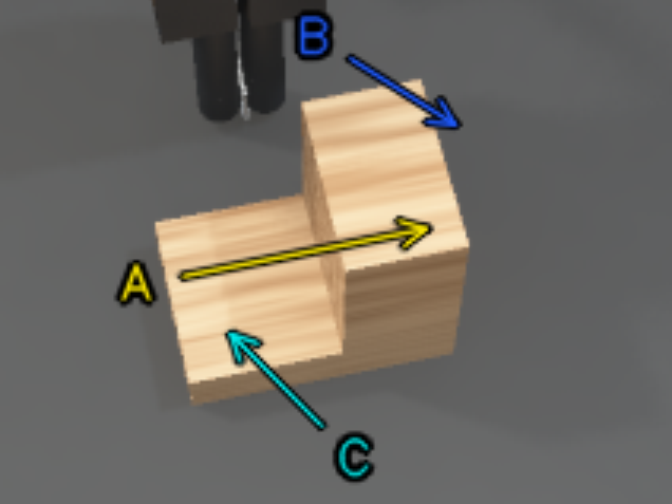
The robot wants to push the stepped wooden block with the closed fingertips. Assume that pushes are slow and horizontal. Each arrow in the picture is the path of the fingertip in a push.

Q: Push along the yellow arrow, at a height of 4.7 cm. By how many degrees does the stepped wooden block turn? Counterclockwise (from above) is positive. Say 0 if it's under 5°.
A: 34
